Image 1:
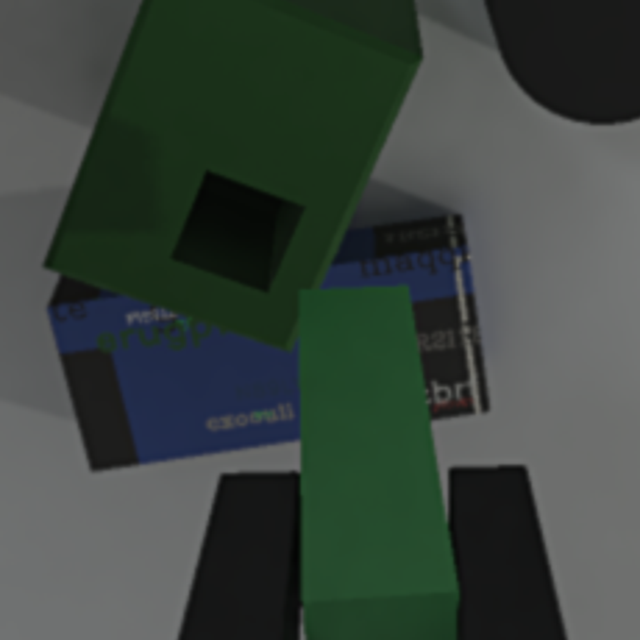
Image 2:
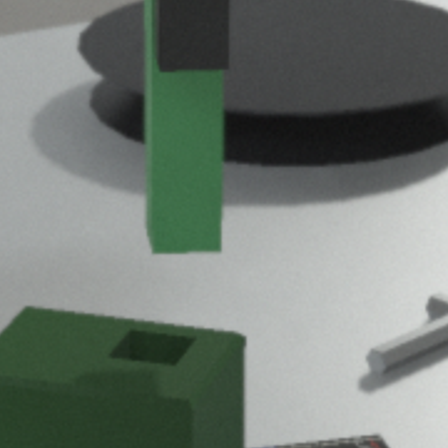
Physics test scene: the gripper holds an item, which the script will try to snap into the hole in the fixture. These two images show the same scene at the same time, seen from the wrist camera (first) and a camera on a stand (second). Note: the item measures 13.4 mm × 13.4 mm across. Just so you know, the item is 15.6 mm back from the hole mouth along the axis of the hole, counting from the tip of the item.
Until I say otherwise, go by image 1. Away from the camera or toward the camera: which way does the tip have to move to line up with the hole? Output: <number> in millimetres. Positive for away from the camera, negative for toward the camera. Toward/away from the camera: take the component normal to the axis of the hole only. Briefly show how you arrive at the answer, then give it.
Image 1: tip at (354, 336), hole at (237, 232)
Image 2: tip at (183, 241), hole at (152, 347)
Let g be the gap along the axis, d the offset away from image 1's camera, and s the offset to the right in image 1
s ≈ 15.7 mm
In image 1 it looks 10.4 mm out along the axis: 0.41 g + 0.91 d - 0.09 s = 10.4
In image 2 it looks 20.6 mm out along the axis: 0.91 g - 0.01 d + 0.41 s = 20.6
Solving: g = 15.6 mm, d = 5.9 mm
Answer: -5.9

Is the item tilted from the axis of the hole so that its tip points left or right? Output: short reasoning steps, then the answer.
Tip at (354, 336)
50 mm back along its center line: (375, 582)
If it were straight, that would be at (356, 582)
The difference has a component of 18.9 px right
At about 10.61 px/mm, that's 18.9 / 10.61 = 1.8 mm
Its back end leans asin(1.8 / 50) = 2° that way, so its tip points left
Answer: Left

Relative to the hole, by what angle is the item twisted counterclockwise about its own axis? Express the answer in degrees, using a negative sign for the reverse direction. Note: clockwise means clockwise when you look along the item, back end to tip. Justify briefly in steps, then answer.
Across its tip, its midline runs from (300, 338) to (408, 333)
Matched to the hole, that would run from (304, 319) to (404, 352)
So it's rolled about 24° counterclockwise
Answer: 24
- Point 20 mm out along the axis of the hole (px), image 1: (226, 300)
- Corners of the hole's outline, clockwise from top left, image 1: (206, 169), (305, 206), (268, 293), (170, 258)
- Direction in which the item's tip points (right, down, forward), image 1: [-0.15, -0.40, 0.91]
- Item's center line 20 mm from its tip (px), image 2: (183, 143)
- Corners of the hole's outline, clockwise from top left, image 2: (129, 329), (197, 337), (175, 365), (106, 357)
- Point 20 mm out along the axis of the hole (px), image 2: (151, 250)
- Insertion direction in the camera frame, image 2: [-0.03, 0.93, 0.37]
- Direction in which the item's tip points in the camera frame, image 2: [-0.03, 0.94, 0.34]
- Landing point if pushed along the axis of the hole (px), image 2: (183, 314)
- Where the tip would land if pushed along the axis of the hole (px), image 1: (354, 282)
